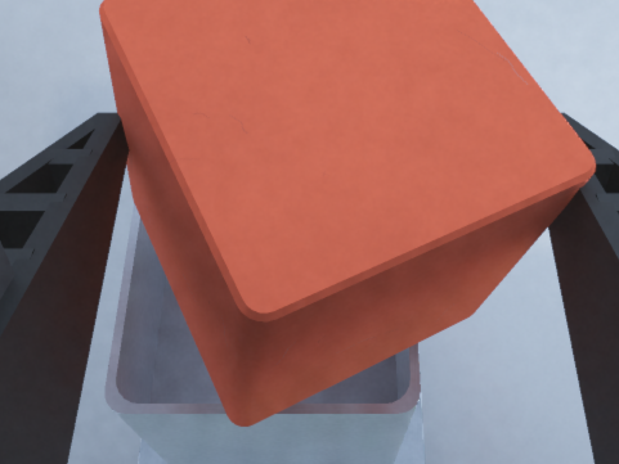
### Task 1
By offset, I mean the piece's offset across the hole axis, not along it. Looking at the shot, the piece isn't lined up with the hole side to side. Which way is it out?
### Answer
Right
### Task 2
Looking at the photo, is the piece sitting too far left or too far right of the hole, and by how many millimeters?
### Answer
Too far right, 5.2 mm
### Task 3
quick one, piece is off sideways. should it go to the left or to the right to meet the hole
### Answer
to the left
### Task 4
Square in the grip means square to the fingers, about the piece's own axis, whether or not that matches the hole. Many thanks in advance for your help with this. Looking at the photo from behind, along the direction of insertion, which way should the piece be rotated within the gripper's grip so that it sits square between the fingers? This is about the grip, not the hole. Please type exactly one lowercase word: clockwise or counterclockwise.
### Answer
clockwise
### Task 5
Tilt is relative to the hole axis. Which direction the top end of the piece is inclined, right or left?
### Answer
It is inclined to the right.
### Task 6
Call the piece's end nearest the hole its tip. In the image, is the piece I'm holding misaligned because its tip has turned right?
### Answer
No
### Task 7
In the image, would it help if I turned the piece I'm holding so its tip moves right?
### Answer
Yes
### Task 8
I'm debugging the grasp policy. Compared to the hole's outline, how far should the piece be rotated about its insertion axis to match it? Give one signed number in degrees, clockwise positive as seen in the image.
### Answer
27.8°
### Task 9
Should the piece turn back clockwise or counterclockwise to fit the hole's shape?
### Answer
clockwise
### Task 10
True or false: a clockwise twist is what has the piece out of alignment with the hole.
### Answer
False
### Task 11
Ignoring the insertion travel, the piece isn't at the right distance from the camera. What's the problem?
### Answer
It's too close to the camera.
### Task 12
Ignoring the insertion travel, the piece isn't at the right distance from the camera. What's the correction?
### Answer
Move it farther from the camera.
